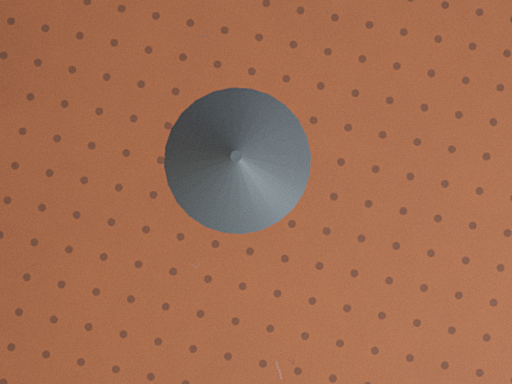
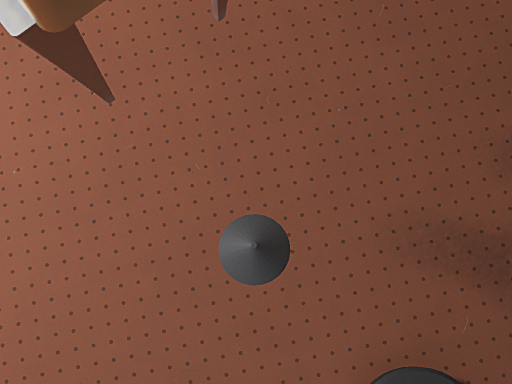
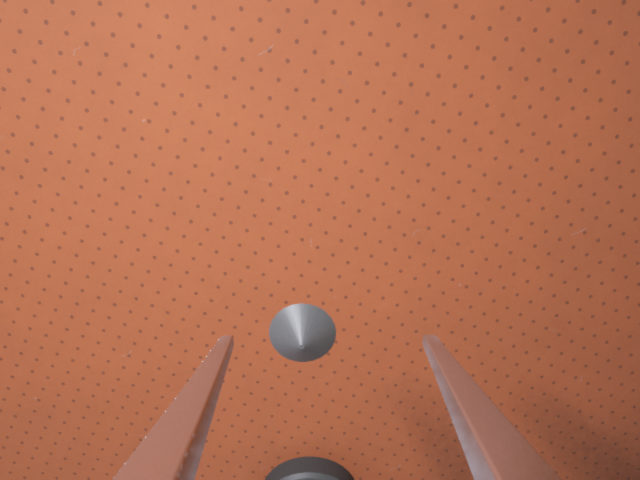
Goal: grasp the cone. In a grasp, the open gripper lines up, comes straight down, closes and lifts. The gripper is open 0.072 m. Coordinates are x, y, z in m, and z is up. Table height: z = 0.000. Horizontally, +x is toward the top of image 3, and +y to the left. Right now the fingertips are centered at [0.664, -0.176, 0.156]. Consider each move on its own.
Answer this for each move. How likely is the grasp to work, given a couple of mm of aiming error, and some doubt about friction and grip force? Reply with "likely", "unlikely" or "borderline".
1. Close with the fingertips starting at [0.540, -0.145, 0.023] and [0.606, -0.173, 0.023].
unlikely
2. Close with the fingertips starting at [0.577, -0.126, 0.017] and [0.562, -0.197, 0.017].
unlikely
